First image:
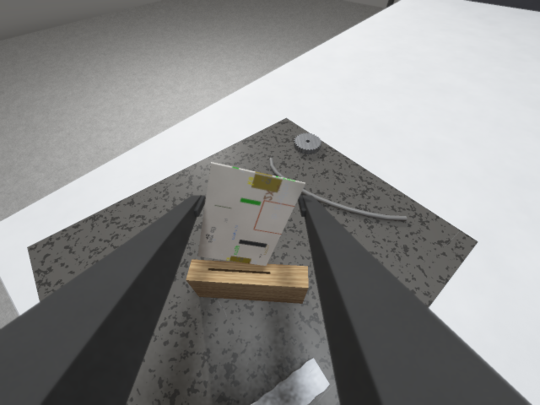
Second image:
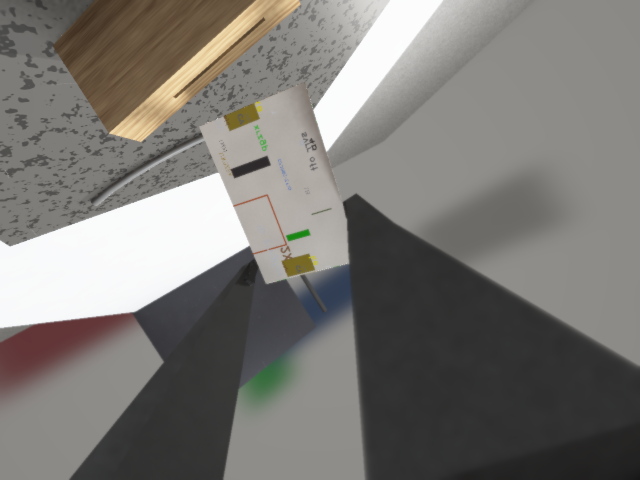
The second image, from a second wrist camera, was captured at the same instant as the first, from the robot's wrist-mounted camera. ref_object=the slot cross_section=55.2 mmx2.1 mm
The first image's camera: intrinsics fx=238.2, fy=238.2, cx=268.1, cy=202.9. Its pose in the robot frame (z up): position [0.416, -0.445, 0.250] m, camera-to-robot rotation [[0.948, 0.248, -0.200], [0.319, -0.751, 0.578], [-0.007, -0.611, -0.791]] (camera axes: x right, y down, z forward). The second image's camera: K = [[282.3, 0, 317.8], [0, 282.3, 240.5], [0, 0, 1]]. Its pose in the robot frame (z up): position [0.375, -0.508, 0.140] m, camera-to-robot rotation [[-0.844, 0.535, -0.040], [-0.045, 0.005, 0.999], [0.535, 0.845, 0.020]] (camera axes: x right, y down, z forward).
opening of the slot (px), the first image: (239, 271)
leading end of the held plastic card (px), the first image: (232, 260)
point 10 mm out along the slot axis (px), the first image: (237, 266)
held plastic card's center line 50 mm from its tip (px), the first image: (246, 217)
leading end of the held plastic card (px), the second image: (249, 105)
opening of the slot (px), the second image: (217, 60)
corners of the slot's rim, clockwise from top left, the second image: (173, 96), (263, 17), (264, 20), (176, 98)
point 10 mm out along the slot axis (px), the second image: (229, 78)
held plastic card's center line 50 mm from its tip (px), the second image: (287, 209)
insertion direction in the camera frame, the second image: [-0.53, -0.84, -0.02]
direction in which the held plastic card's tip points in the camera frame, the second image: [-0.32, -0.91, -0.27]
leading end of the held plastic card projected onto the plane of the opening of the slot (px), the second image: (217, 54)
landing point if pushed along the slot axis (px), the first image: (236, 273)
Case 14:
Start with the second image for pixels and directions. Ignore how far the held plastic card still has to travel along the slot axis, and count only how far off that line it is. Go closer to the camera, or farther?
Farther.
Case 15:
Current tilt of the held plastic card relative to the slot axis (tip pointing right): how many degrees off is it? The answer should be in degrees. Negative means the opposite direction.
13
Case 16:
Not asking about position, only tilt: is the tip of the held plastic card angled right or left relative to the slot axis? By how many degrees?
right, 13°
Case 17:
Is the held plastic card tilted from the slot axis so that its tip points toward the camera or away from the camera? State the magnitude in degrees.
toward, 14°
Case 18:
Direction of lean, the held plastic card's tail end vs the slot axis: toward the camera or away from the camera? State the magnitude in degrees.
away, 14°
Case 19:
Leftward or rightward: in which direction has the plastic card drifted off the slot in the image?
Rightward
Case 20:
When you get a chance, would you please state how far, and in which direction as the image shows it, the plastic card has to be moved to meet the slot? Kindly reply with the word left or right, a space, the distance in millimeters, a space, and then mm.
left 1.3 mm
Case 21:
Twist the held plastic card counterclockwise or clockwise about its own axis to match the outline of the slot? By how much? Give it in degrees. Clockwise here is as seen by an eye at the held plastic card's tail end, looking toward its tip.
clockwise, 4°
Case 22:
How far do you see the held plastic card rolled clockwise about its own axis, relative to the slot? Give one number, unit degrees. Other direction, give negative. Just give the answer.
-4
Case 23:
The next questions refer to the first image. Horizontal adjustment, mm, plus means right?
2.6 mm
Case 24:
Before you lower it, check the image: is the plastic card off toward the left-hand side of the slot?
Yes
